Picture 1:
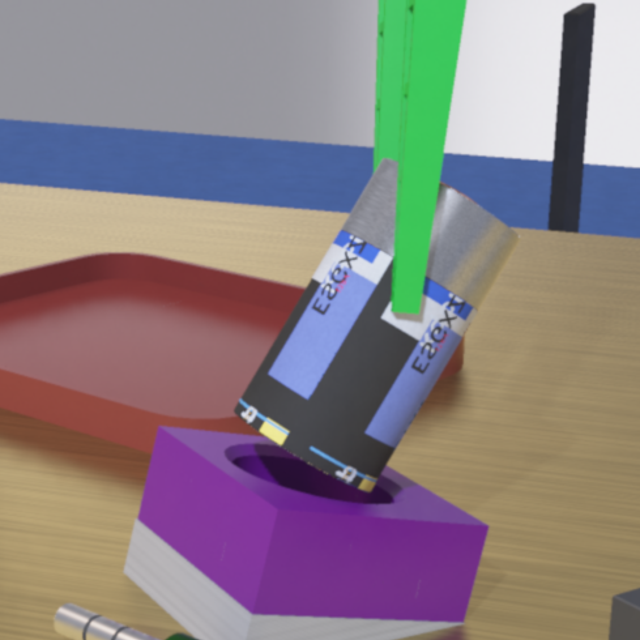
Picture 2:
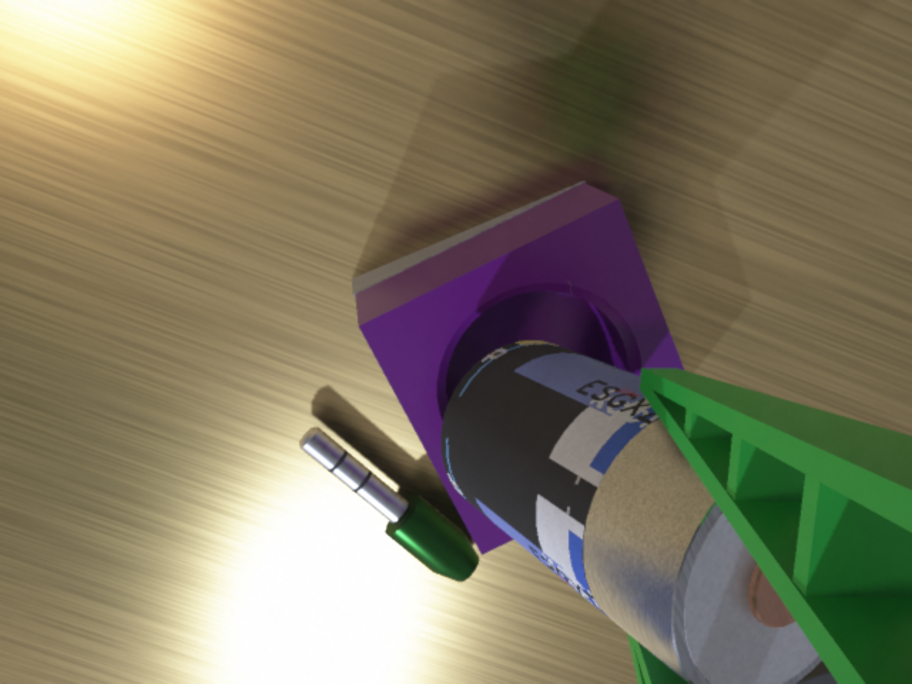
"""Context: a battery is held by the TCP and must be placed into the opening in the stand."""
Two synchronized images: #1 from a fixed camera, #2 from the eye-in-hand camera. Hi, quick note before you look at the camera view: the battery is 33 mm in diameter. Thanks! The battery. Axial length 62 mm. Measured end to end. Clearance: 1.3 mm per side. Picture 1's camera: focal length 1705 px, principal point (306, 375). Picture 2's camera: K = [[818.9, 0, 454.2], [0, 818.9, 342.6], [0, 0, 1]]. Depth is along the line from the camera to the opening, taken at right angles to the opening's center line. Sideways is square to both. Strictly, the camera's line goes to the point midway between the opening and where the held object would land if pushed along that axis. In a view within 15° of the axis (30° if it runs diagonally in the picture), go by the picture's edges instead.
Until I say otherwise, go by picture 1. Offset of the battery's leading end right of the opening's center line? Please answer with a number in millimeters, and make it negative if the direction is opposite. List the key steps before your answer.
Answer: Tip at (301, 451), opening at (315, 472)
Gap along the axis ≈ 5.2 mm
Pushed straight in, it lands at (295, 475)
Its miss has a component of 18.6 px left
Scale that way ≈ 4.77 px/mm
Offset = 18.6 / 4.77 = 3.9 mm
Answer: -3.9
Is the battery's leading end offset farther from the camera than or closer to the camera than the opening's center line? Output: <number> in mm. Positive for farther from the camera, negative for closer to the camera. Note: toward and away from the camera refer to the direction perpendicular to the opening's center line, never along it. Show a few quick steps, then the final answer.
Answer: Picture 1: tip at (301, 451), opening at (315, 472)
Picture 2: tip at (520, 427), opening at (541, 384)
Let g be the gap along the axis, d the offset away from picture 1's camera, and s the offset to the right in picture 1
s ≈ -3.9 mm
In picture 1 it looks 3.5 mm out along the axis: 0.97 g + 0.23 d = 3.5
In picture 2 it looks 4.5 mm out along the axis: 0.43 g - 0.68 d + 0.59 s = 4.5
Solving: g = 5.2 mm, d = -6.7 mm
Answer: -6.7
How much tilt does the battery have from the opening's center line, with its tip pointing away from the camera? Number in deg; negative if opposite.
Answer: -8
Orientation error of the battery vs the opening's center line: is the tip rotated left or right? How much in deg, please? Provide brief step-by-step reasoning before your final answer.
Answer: Tip at (301, 451)
50 mm back along its center line: (424, 243)
If it were straight, that would be at (358, 217)
The difference has a component of 71.4 px right
At about 4.9 px/mm, that's 71.4 / 4.9 = 14.6 mm
Its back end leans asin(14.6 / 50) = 17° that way, so its tip points left
Answer: Left, 17°
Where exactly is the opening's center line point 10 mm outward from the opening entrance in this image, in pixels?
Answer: (326, 427)
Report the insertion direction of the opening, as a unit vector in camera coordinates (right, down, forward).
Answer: [-0.23, 0.96, 0.17]
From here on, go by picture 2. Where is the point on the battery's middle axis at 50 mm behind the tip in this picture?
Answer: (716, 540)
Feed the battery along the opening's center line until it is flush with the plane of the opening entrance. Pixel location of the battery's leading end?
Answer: (514, 416)
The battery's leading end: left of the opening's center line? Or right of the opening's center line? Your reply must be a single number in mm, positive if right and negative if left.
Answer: -7.3
